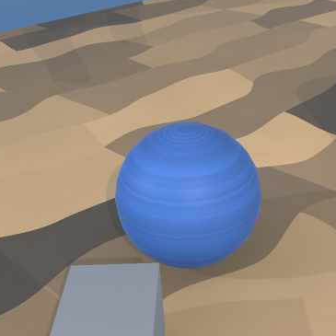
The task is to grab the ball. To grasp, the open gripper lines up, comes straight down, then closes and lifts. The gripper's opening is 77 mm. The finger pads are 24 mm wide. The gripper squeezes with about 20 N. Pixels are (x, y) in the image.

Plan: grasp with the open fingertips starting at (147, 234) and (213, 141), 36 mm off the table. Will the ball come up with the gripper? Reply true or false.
true
